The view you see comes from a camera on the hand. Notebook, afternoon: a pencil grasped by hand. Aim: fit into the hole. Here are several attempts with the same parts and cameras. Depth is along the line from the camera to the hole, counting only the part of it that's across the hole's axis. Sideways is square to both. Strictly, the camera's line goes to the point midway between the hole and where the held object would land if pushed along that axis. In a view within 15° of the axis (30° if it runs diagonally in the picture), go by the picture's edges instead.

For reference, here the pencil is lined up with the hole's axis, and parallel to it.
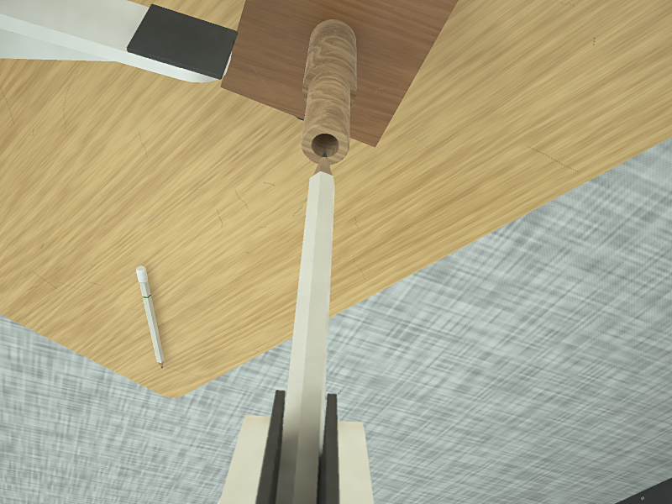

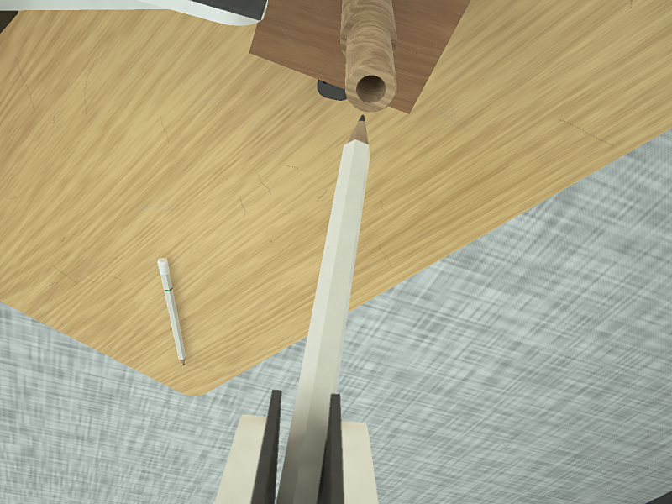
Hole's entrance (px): (371, 89)
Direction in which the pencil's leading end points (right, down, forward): [0.14, -0.79, 0.60]

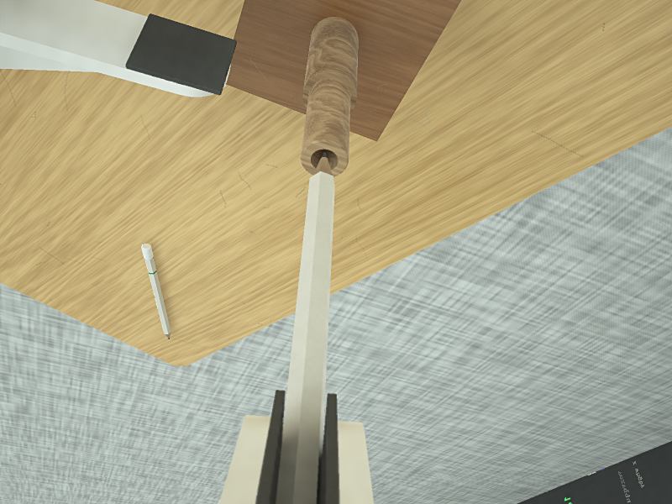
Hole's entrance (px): (324, 160)
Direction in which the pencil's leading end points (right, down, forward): [0.03, -0.70, 0.72]

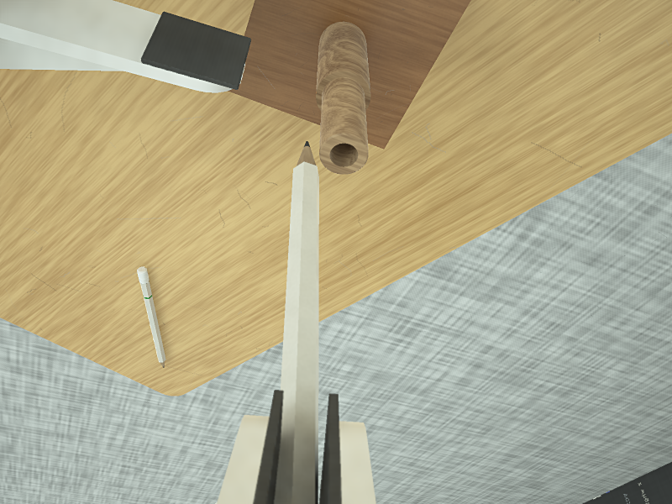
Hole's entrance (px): (343, 155)
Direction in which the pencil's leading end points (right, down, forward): [-0.02, -0.72, 0.69]

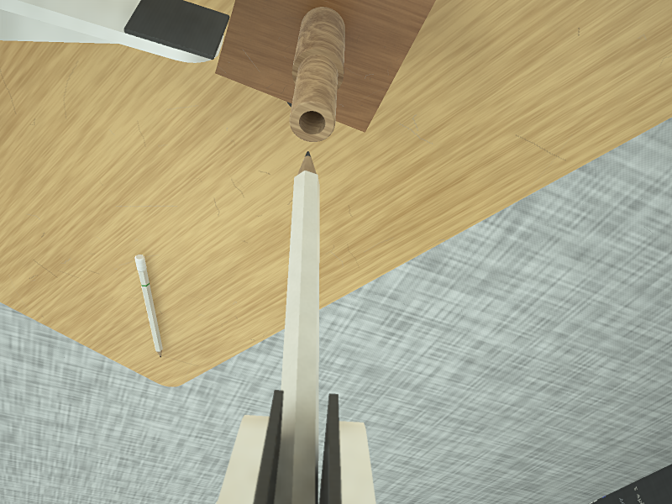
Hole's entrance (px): (312, 122)
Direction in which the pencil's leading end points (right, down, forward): [-0.02, -0.70, 0.72]

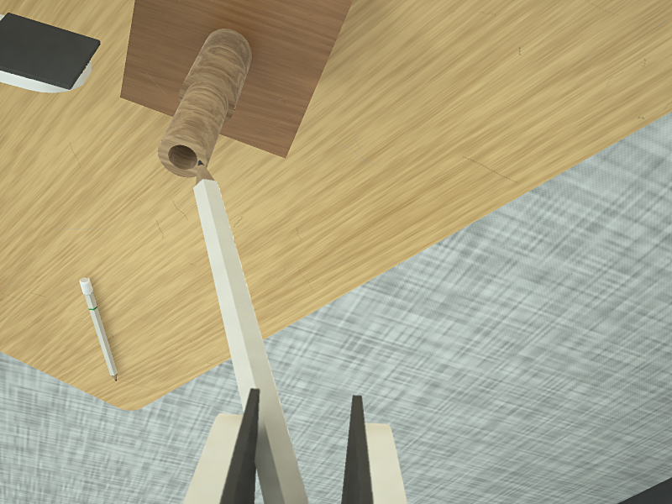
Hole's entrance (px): (182, 157)
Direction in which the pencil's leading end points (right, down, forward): [-0.32, -0.66, 0.68]

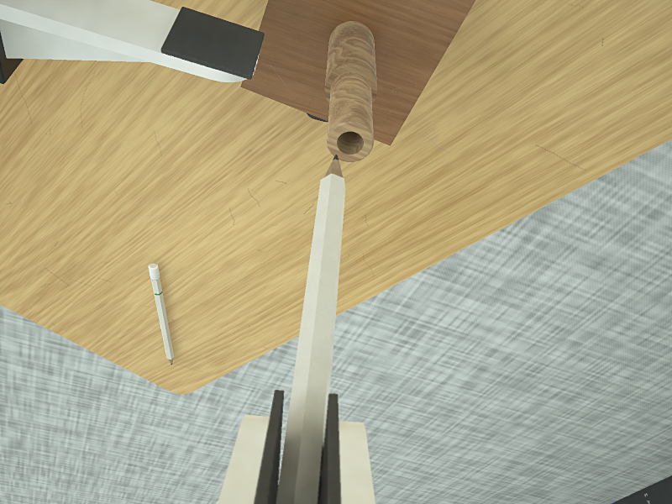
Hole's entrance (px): (350, 143)
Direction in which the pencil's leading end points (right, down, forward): [0.06, -0.69, 0.72]

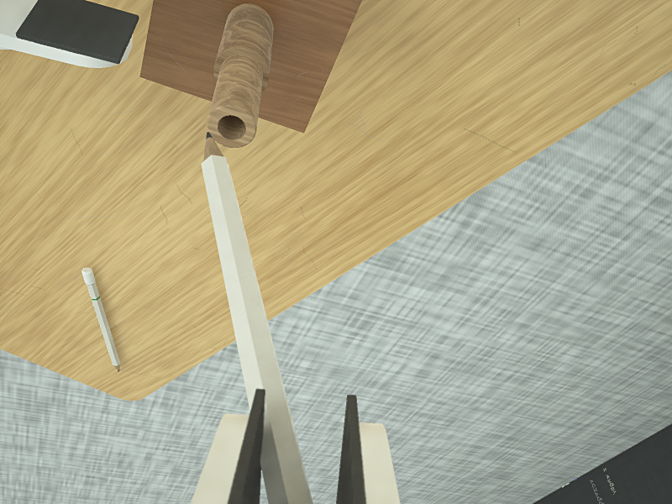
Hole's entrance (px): (231, 127)
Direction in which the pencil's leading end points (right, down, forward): [-0.28, -0.73, 0.62]
